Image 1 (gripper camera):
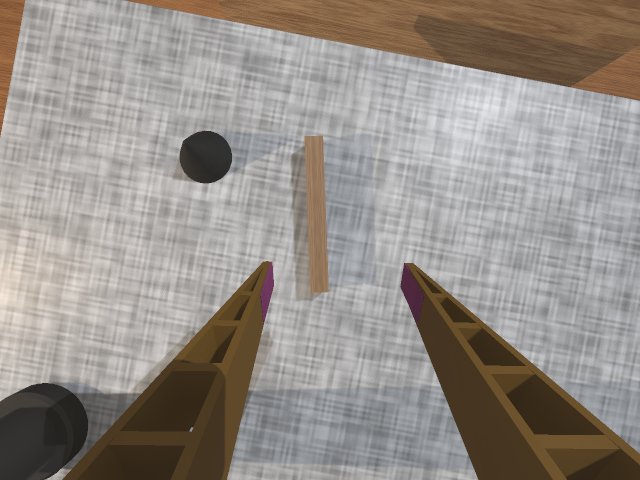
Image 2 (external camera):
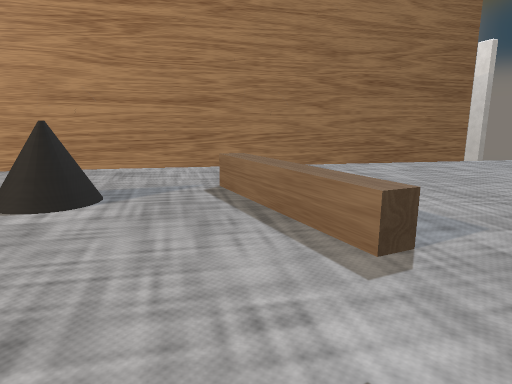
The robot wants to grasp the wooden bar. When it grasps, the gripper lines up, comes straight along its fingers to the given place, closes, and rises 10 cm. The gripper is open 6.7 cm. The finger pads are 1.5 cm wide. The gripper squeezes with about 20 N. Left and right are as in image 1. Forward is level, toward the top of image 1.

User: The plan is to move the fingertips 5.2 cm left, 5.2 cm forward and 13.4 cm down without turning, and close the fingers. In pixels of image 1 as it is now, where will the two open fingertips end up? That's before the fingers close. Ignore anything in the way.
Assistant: [244, 205] and [310, 206]

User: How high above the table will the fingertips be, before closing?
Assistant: 0.8 cm

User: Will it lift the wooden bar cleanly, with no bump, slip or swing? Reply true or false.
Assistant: false
